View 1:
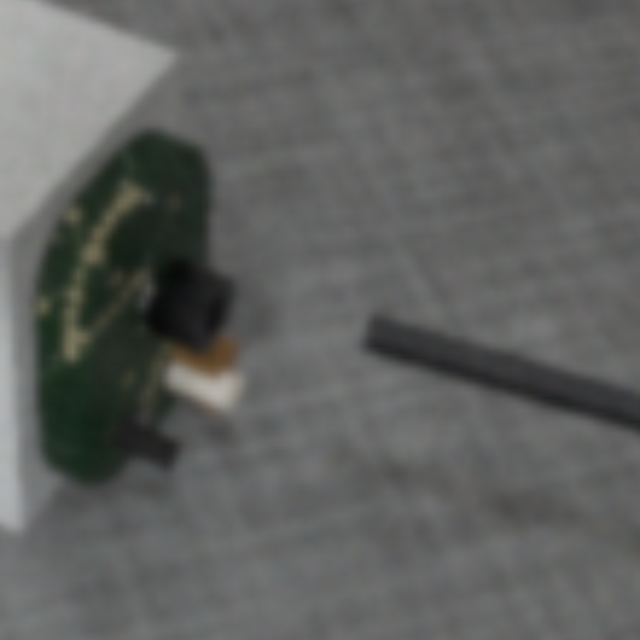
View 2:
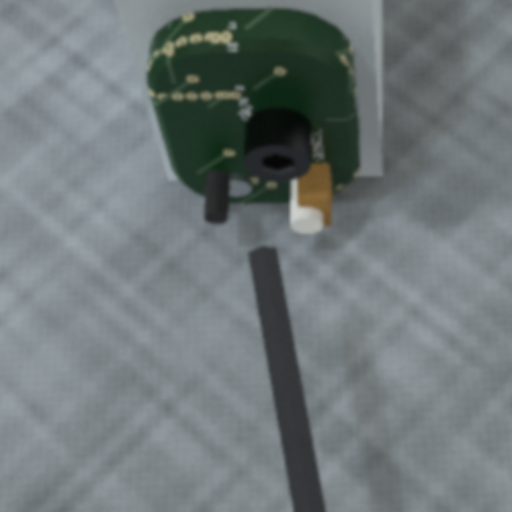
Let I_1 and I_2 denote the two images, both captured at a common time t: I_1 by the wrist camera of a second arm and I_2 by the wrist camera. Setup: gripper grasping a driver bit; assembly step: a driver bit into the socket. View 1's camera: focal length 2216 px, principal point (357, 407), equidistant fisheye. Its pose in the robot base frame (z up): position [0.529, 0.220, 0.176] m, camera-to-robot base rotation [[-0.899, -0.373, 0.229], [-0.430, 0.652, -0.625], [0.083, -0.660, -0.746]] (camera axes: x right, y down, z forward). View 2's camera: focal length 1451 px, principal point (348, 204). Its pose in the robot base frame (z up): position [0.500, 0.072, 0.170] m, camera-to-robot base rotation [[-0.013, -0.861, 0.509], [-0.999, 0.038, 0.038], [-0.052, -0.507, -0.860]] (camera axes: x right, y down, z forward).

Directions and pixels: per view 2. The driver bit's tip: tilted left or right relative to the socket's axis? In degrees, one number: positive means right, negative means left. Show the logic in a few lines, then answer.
Tip at (262, 252)
20 mm back along its center line: (293, 420)
If it were straight, that would be at (255, 421)
The difference has a component of 37.5 px right
At about 9.6 px/mm, that's 37.5 / 9.6 = 3.9 mm
Its tail end leans asin(3.9 / 20) = 11° that way, so its tip points left
=> -11
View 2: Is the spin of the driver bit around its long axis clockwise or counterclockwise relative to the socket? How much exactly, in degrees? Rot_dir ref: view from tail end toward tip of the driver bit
Hard to tell from this view: somewhere between 9° clockwise and 20° counterclockwise. A closer look or another angle would help.
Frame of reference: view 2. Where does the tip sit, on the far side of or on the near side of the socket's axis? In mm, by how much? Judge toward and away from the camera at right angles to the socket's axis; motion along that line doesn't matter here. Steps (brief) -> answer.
View 2: tip at (262, 252), socket at (277, 164)
View 1: tip at (366, 332), socket at (215, 316)
Let g be the gap along the axis, d the offset away from view 2's camera, and s the offset to the right in view 2
s ≈ -1.3 mm
In view 2 it looks 9.8 mm out along the axis: 0.85 g + 0.53 d = 9.8
In view 1 it looks -4.1 mm across the axis (down is positive): 0.73 d - 0.68 s = -4.1
Solving: g = 15.8 mm, d = -6.8 mm
=> Near side, 6.8 mm
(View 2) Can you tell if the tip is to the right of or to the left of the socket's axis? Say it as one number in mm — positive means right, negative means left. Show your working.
Tip at (262, 252), socket at (277, 164)
Gap along the axis ≈ 15.8 mm
Pushed straight in, it lands at (267, 132)
Its miss has a component of 11.0 px left
Scale that way ≈ 8.45 px/mm
Offset = 11.0 / 8.45 = 1.3 mm
=> -1.3
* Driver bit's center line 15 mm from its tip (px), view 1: (524, 379)
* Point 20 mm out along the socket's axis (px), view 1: (402, 396)
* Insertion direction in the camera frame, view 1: [-0.89, -0.39, 0.24]
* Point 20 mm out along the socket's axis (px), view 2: (271, 313)
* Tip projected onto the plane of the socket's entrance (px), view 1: (215, 268)
